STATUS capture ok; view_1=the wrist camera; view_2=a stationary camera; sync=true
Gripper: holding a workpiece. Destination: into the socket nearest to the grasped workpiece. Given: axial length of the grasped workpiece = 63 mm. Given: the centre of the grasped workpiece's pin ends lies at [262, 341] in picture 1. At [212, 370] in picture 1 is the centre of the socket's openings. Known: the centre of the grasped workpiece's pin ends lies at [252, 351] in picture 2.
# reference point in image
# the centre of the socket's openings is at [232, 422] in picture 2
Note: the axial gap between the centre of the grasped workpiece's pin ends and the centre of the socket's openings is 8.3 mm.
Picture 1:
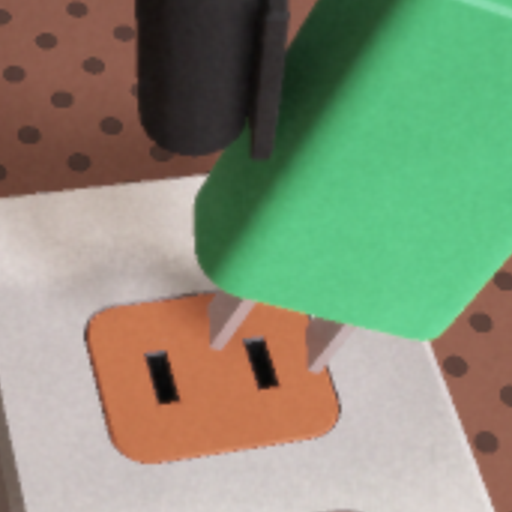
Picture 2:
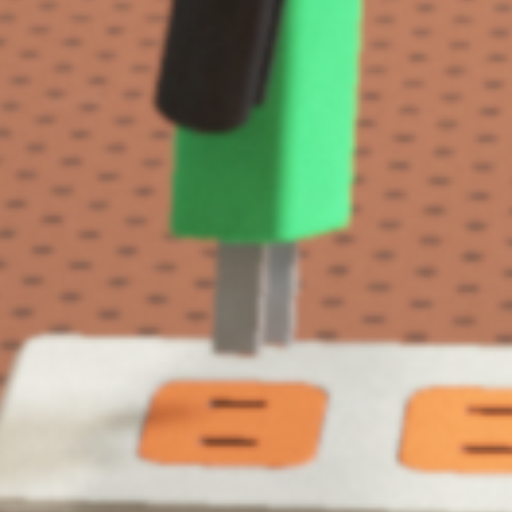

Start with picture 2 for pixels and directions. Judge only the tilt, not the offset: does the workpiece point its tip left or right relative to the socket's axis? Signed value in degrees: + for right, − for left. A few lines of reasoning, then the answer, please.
Tip at [252, 351]
30 mm back along its center line: [264, 122]
If it were straight, that would be at [254, 136]
The difference has a component of 10.9 px right
At about 7.87 px/mm, that's 10.9 / 7.87 = 1.4 mm
Its top leans asin(1.4 / 30) = 3° that way, so its tip points left
So: -3
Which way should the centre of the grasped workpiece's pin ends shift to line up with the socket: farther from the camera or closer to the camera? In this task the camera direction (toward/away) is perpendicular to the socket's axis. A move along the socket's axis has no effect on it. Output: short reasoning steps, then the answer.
Picture 2: tip at [252, 351], socket at [232, 422]
Picture 1: tip at [262, 341], socket at [212, 370]
Let g be the gap along the axis, d the offset away from picture 2's camera, and s the offset to the right in picture 2
s ≈ 2.4 mm
In picture 2 it looks 9.4 mm out along the axis: 0.92 g + 0.4 d = 9.4
In picture 1 it looks 5.0 mm across the axis (right is positive): 0.85 d + 0.52 s = 5.0
Solving: g = 8.3 mm, d = 4.4 mm
So: Closer
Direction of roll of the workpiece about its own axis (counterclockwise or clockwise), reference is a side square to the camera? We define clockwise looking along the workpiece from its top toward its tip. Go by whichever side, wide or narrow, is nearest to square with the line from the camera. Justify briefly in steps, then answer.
Across its tip, its midline runs from [229, 349] to [275, 353]
Square to the camera, that would run from [227, 350] to [276, 352]
So it's rolled about 19° clockwise
So: Clockwise
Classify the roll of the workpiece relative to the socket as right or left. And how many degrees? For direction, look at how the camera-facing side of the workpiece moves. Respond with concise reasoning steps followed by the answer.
Across its tip, its midline runs from [229, 349] to [275, 353]
Matched to the socket, that would run from [227, 350] to [276, 352]
So it's rolled about 14° left
So: Left, 14°
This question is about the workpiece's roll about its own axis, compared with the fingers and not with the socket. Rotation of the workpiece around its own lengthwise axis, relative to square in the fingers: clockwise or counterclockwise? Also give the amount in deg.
0°
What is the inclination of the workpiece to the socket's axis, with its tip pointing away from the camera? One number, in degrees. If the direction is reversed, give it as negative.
-16
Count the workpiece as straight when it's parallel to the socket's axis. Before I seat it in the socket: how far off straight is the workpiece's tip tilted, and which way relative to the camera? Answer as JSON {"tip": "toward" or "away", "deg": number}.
{"tip": "toward", "deg": 16}
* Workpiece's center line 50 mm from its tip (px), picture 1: [473, 57]
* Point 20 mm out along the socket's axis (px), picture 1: [235, 274]
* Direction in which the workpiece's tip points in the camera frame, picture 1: [-0.37, 0.64, 0.68]
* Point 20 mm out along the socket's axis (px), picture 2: [233, 281]
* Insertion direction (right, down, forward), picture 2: [0.07, 0.88, 0.46]
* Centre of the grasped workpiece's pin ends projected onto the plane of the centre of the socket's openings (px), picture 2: [251, 409]
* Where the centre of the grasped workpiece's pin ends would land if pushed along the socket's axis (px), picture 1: [251, 378]
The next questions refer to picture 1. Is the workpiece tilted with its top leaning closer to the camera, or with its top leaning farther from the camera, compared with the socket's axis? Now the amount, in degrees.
Farther, 6°
